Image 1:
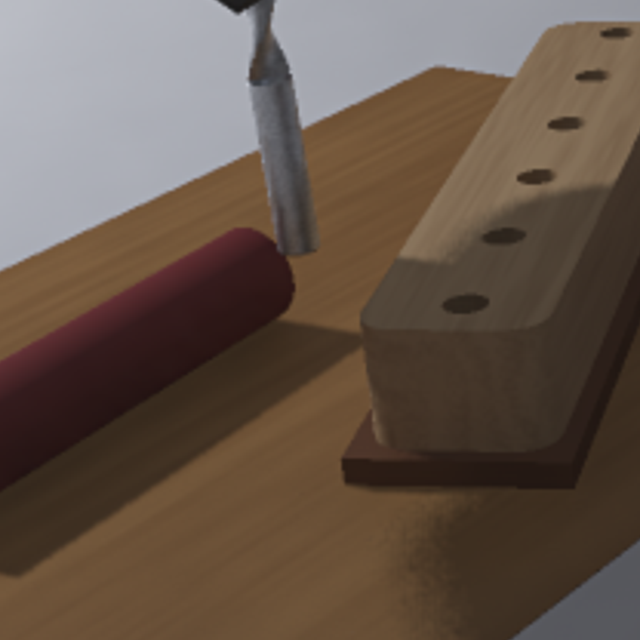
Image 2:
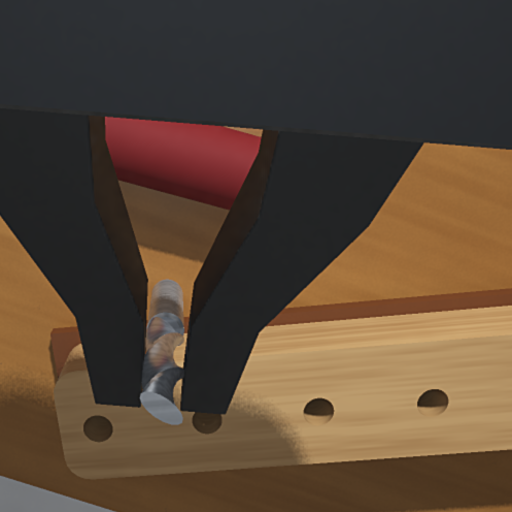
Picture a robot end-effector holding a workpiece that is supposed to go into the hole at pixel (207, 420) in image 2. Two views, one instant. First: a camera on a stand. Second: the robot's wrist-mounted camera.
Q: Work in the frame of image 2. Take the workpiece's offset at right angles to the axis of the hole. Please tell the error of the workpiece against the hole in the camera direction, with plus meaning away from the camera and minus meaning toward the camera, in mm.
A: -38 mm
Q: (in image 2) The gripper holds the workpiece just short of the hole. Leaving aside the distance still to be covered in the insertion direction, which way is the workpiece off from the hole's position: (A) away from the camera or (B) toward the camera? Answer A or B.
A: B
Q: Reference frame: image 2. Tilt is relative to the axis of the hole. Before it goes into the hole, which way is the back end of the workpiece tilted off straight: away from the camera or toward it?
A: The back end is tilted 2° toward the camera.
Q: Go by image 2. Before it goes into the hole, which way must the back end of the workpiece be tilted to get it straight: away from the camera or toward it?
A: The back end must be tilted 2° away from the camera.
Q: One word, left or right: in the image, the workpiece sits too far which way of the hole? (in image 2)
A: left
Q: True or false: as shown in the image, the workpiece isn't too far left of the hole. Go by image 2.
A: False
